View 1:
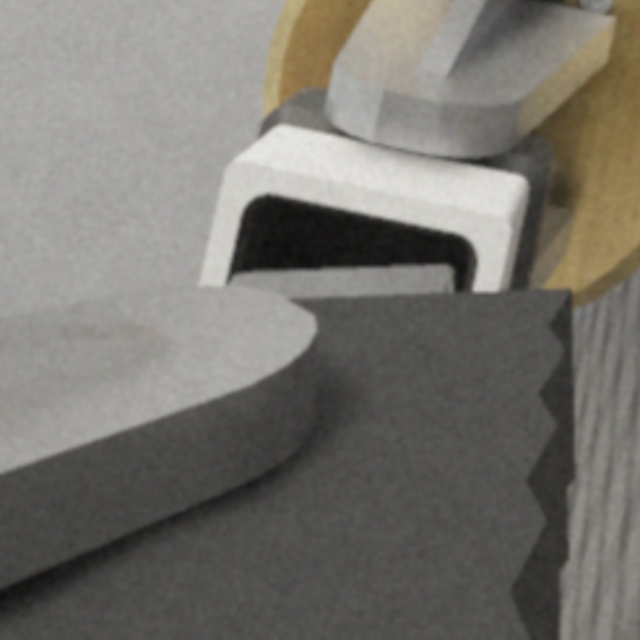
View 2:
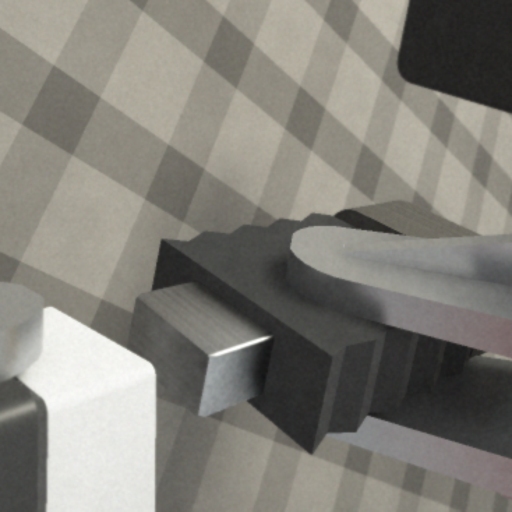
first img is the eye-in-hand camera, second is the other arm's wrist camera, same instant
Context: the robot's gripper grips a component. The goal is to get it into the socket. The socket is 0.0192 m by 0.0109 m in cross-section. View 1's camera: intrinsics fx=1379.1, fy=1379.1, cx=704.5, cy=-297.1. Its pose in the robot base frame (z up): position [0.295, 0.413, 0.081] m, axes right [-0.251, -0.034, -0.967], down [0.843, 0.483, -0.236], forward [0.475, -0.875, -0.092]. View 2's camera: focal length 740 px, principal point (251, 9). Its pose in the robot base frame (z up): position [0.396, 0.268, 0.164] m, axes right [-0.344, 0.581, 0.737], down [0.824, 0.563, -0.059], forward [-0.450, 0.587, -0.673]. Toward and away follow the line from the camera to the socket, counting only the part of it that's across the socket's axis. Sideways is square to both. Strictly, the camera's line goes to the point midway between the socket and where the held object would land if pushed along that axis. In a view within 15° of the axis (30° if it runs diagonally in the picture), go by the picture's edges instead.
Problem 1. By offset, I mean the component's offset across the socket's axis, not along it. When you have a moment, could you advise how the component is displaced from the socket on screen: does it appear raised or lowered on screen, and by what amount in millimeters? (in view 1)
Raised, 2 mm
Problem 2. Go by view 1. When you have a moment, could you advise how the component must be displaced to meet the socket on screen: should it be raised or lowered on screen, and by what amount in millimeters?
Lowered, 2 mm
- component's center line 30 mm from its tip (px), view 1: (233, 561)
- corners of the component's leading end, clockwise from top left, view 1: (240, 272), (450, 265), (451, 370), (242, 379)
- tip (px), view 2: (165, 353)
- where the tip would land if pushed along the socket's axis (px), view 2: (85, 380)
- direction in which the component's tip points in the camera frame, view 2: [-0.71, -0.08, -0.70]
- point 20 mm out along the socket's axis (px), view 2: (225, 358)
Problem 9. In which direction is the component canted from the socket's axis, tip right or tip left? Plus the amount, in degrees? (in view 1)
left, 3°
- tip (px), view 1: (346, 321)
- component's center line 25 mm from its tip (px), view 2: (292, 314)
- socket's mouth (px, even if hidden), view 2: (95, 404)
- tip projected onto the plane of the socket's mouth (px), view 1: (382, 268)
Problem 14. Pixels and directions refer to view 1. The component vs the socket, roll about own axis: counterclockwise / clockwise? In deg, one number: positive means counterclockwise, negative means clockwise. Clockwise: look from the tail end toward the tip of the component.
13
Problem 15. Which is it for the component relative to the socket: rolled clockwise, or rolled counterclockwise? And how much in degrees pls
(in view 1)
counterclockwise, 13°
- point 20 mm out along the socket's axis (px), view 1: (277, 388)
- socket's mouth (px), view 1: (349, 287)
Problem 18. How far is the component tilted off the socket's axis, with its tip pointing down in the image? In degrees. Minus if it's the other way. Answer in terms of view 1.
-3
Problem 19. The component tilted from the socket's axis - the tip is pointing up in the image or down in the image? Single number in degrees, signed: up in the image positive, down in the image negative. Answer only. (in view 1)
3
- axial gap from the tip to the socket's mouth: 12 mm
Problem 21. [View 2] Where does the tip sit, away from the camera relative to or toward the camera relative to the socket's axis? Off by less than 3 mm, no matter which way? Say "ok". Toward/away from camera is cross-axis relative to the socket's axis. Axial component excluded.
ok
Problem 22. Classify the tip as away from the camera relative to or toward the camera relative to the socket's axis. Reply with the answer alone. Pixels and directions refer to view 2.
away
